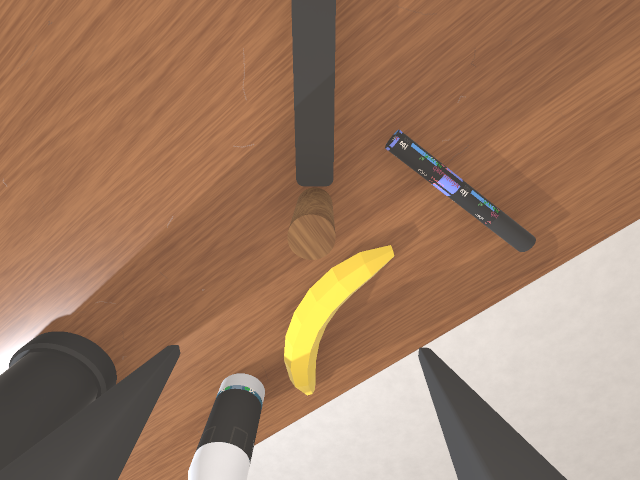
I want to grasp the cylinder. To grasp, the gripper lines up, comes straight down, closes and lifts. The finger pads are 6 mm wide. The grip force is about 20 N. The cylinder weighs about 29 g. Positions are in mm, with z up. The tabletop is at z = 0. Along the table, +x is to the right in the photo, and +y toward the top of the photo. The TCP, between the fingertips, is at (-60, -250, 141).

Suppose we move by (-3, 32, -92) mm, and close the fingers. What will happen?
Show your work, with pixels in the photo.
Open fingertips: (224, 217) and (380, 218)
Their height above the table: 49 mm
Way in: clear.
The fingers overlap it by 26 mm from their tips.
Width at the pads: 30 mm
Once gripped, the pads press on it head-on.
Weight: about 29 g
Center of mass: (313, 218), 4 mm horizontally from the middle of where it's gripped
The pads can hold that.
Answer: It's held firmly, and lifts cleanly.
